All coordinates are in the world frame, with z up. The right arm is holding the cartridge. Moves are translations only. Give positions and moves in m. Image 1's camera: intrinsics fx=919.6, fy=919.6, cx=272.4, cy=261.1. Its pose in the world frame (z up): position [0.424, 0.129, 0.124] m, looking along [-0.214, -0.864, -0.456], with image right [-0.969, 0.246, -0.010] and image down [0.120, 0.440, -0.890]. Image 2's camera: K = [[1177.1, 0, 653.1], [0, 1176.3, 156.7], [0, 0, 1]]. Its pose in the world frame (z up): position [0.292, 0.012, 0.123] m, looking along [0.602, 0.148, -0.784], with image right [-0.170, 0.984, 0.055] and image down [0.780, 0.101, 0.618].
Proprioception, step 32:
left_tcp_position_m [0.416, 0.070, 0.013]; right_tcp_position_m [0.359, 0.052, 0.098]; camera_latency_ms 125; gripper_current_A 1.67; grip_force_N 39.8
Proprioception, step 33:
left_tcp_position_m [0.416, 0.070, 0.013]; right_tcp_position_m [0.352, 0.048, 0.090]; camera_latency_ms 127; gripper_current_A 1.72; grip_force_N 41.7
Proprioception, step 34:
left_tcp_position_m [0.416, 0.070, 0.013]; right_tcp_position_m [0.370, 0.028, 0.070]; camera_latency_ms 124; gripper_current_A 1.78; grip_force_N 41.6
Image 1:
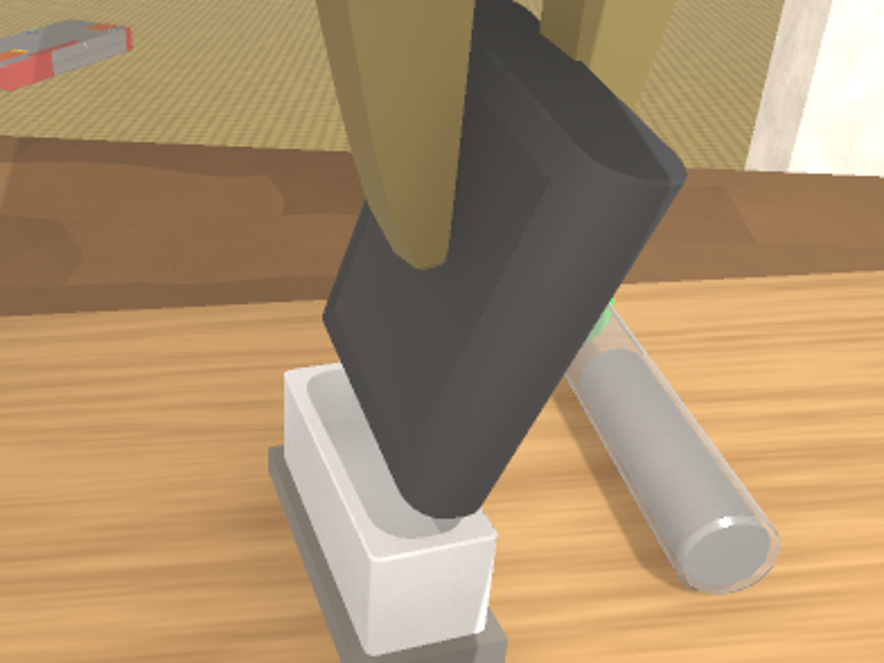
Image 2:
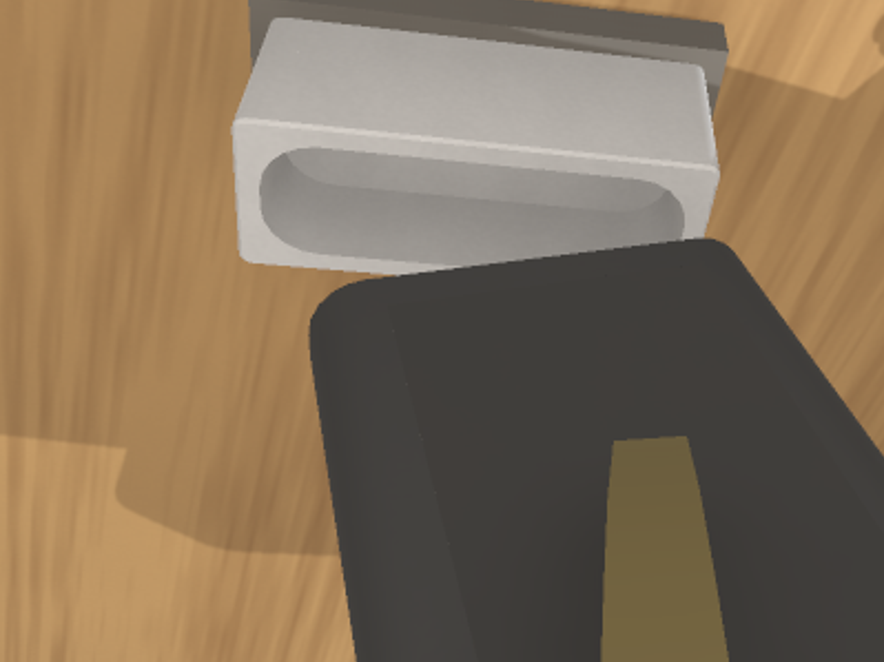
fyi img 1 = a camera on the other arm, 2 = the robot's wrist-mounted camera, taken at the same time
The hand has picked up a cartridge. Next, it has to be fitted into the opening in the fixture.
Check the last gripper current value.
1.78 A

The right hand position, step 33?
[0.352, 0.048, 0.090]

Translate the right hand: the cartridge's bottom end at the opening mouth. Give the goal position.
[0.370, 0.021, 0.057]
